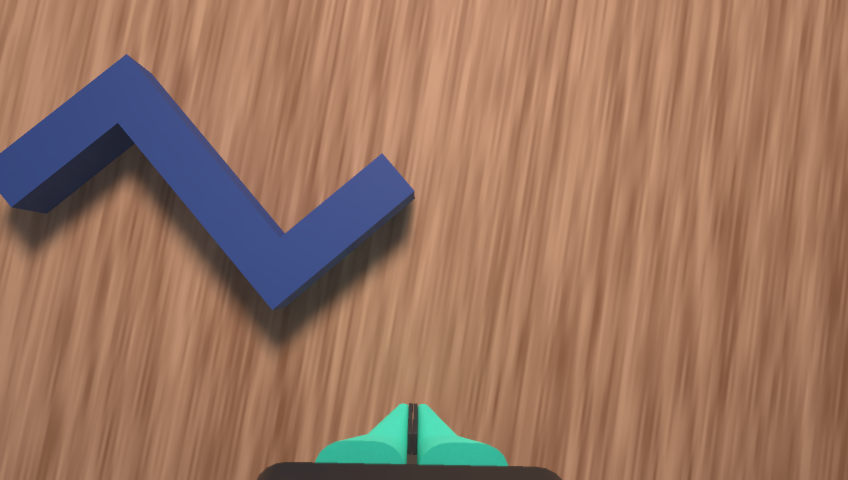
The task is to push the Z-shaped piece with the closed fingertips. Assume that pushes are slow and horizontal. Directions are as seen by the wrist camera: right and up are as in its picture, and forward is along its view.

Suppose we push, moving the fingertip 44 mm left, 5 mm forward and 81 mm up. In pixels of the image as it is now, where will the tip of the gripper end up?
[272, 146]

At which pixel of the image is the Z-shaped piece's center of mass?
[208, 184]

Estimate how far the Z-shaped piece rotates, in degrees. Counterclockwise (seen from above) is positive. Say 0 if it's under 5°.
20
